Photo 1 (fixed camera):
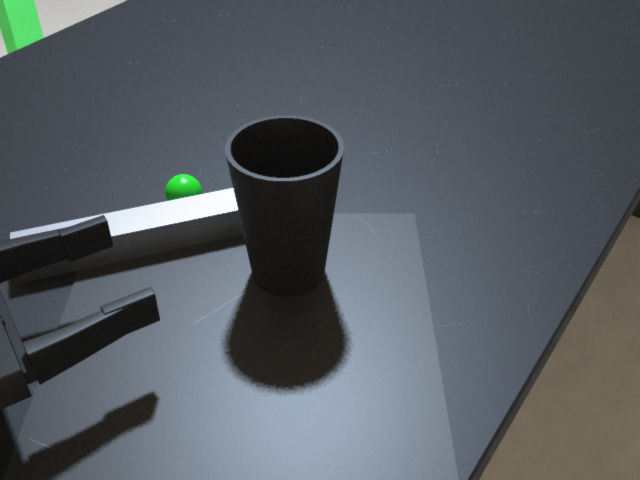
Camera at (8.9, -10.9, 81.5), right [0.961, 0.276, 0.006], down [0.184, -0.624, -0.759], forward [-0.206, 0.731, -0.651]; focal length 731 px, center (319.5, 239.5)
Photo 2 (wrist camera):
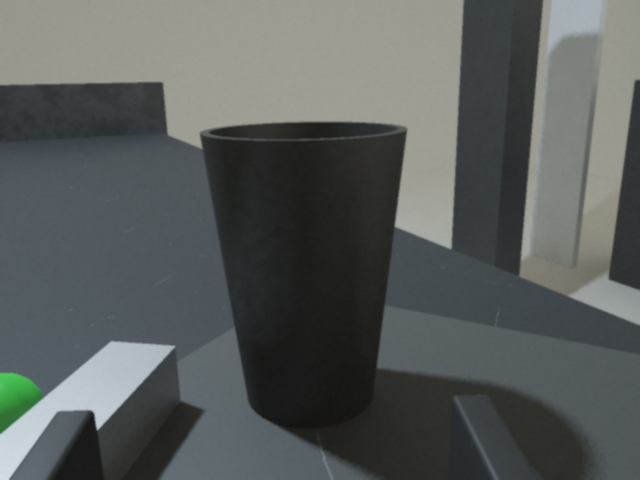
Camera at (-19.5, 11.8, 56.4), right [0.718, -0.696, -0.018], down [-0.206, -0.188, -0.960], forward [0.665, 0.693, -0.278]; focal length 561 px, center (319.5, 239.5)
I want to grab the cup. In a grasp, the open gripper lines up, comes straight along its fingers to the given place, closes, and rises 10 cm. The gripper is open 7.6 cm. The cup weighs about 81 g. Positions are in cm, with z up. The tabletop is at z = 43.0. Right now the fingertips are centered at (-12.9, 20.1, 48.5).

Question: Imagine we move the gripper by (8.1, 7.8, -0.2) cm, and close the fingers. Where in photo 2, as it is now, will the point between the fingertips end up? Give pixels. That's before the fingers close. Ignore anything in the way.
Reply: (308, 280)

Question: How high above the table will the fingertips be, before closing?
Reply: 5.3 cm

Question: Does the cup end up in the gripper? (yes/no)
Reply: yes

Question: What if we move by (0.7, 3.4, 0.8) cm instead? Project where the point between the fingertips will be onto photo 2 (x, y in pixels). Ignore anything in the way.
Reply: (212, 357)

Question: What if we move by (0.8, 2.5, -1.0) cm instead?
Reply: (240, 427)

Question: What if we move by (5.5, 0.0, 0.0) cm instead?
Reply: (426, 361)

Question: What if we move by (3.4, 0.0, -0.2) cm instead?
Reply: (376, 399)

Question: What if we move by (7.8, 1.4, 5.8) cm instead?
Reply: (439, 146)
